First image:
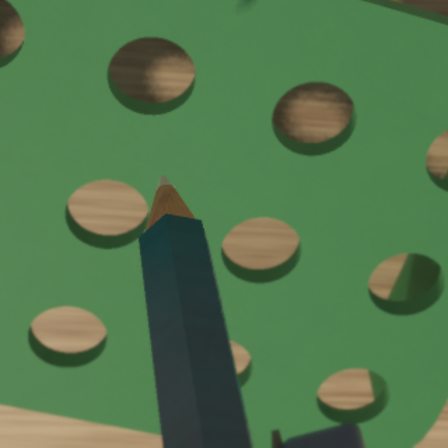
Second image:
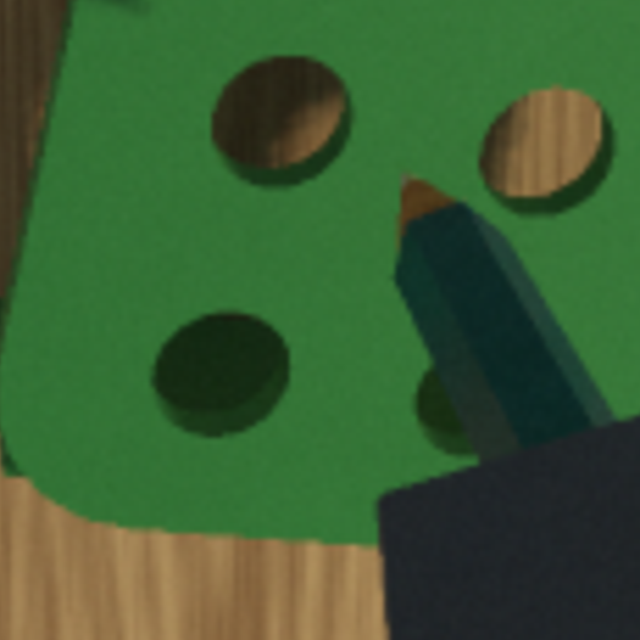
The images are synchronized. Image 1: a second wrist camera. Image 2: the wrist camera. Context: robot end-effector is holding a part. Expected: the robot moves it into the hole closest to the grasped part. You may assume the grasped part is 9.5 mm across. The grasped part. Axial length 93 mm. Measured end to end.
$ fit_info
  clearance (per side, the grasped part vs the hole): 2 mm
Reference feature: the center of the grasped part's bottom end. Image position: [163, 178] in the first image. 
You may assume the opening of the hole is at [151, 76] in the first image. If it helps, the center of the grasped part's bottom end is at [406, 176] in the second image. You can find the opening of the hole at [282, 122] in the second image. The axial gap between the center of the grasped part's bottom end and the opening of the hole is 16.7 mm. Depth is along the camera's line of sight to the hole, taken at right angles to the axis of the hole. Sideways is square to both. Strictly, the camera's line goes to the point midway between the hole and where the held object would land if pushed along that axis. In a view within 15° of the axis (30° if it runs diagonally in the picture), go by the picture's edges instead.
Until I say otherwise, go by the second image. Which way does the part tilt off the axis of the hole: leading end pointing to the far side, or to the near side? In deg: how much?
Far side, 7°
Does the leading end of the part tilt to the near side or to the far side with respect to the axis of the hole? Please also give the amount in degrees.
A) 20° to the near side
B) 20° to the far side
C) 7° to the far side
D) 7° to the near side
C
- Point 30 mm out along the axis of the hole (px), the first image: [142, 185]
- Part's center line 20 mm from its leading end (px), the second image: [459, 276]
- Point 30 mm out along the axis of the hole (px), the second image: [359, 295]
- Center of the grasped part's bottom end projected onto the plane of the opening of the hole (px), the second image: [359, 88]
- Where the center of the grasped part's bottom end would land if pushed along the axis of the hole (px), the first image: [166, 119]
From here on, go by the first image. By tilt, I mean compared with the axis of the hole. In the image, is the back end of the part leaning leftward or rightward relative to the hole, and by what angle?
Rightward, 6°
